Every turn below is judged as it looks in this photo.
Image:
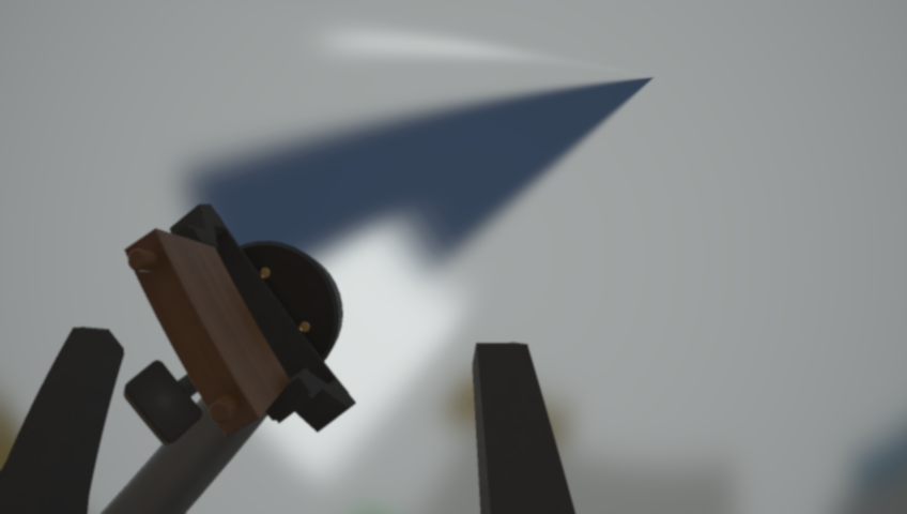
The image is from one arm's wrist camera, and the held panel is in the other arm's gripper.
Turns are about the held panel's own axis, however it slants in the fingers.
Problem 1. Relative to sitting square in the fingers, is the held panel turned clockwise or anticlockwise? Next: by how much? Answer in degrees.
7 deg clockwise
